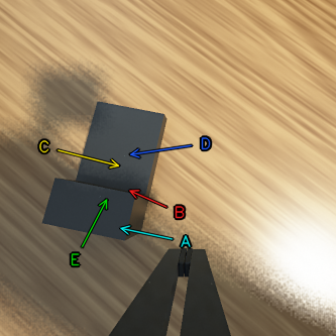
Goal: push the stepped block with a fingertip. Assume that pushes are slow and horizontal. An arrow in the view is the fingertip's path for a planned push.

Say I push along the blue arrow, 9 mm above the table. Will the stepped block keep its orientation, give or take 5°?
No
